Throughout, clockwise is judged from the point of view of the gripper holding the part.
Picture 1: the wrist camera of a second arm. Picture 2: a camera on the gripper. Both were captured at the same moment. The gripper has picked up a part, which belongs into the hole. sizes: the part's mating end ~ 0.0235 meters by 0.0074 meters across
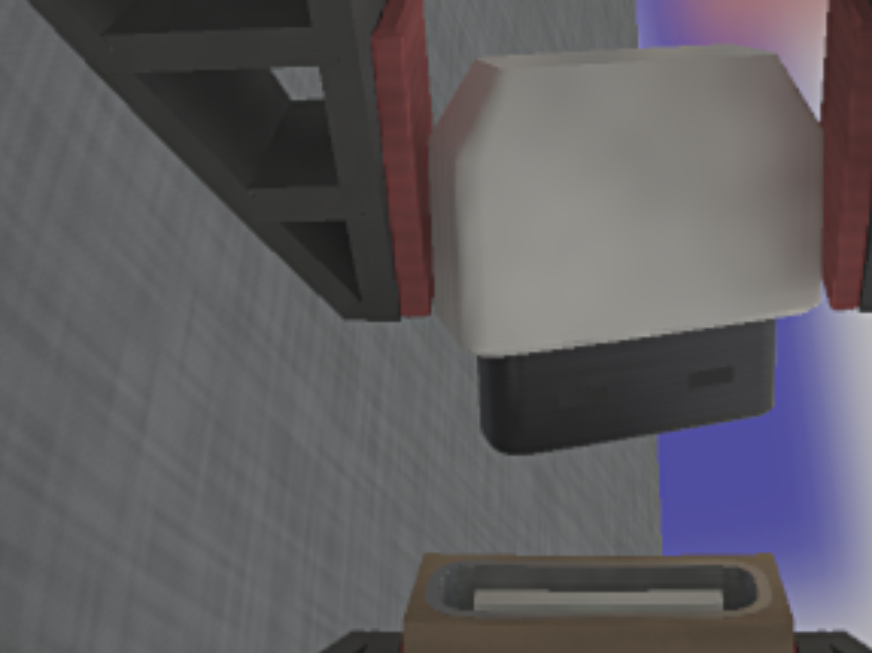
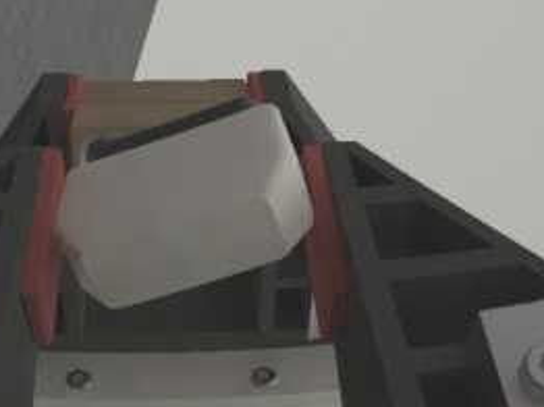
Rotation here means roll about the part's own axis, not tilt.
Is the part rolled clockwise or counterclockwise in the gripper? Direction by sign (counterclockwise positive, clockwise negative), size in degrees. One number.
+20

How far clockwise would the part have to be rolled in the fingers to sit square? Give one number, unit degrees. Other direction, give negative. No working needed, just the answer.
+20
